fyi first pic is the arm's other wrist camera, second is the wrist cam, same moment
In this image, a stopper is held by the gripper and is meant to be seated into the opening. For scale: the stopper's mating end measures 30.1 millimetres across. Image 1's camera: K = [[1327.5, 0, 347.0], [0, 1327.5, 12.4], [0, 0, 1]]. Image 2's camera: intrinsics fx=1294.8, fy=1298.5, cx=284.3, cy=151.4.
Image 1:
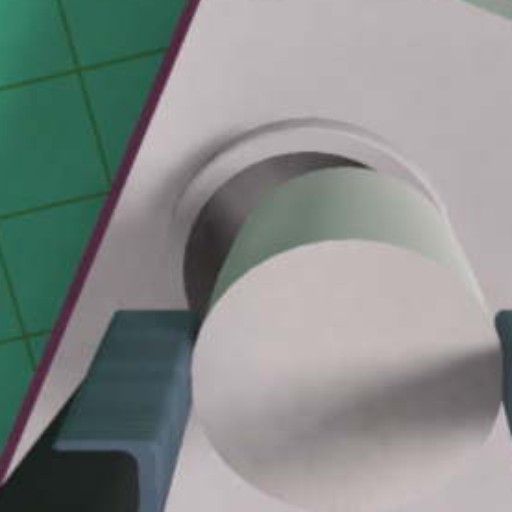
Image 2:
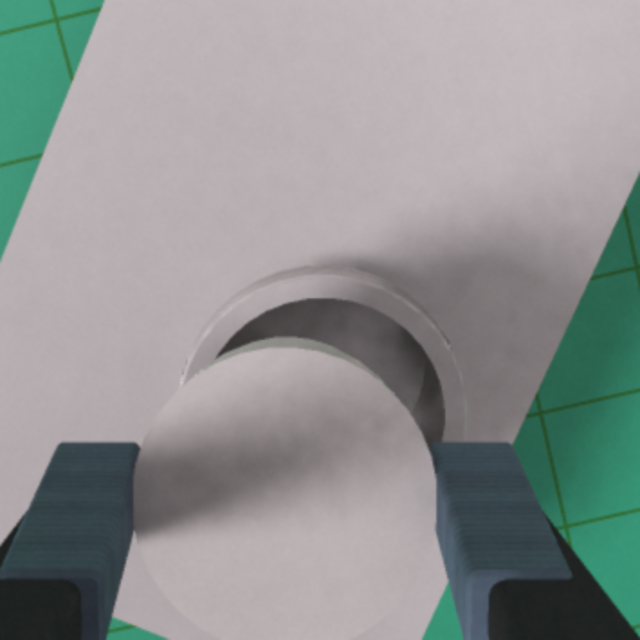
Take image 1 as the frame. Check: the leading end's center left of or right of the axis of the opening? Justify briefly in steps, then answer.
Leading end at (345, 272), opening at (309, 273)
Gap along the axis ≈ 4.9 mm
Pushed straight in, it lands at (345, 257)
Its miss has a component of 35.4 px right
Scale that way ≈ 8.21 px/mm
Offset = 35.4 / 8.21 = 4.3 mm
Final answer: Right

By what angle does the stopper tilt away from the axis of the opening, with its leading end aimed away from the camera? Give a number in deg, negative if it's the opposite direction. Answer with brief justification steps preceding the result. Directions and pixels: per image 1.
If it were straight, the stopper would be seen about 21° from end-on
It's seen about 28° from end-on
Its back end leans 28 - 21 = 7° away from the camera, so its leading end points toward the camera
Final answer: -7

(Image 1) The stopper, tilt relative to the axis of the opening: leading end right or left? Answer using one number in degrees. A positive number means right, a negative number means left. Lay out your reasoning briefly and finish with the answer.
Leading end at (345, 272)
20 mm back along its center line: (347, 365)
If it were straight, that would be at (344, 341)
The difference has a component of 4.0 px right
At about 9.68 px/mm, that's 4.0 / 9.68 = 0.4 mm
Its back end leans asin(0.4 / 20) = 1° that way, so its leading end points left
Final answer: -1

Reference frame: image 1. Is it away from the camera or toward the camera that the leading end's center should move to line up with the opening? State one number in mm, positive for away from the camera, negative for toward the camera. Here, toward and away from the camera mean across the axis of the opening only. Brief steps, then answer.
Image 1: leading end at (345, 272), opening at (309, 273)
Image 2: leading end at (287, 447), opening at (322, 417)
Let g be the gap along the axis, d the offset away from image 1's camera, and s the offset to the right in image 1
s ≈ 4.3 mm
In image 1 it looks -0.5 mm out along the axis: 0.35 g + 0.93 d - 0.03 s = -0.5
In image 2 it looks 3.2 mm out along the axis: 0.34 g - 0.93 d - 0.12 s = 3.2
Solving: g = 4.8 mm, d = -2.2 mm
Final answer: 2.2
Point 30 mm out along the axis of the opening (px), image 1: (300, 381)
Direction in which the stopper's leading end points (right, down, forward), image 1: [-0.01, -0.29, 0.96]
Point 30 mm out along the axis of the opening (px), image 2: (330, 519)
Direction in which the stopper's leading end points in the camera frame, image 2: [0.01, -0.01, 1.00]
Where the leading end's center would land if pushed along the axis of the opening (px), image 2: (287, 433)

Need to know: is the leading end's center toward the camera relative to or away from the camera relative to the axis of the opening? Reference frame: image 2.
Away

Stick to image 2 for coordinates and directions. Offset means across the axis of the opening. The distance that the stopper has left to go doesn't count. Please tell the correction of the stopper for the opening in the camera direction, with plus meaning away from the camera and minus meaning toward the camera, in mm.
-1.8 mm
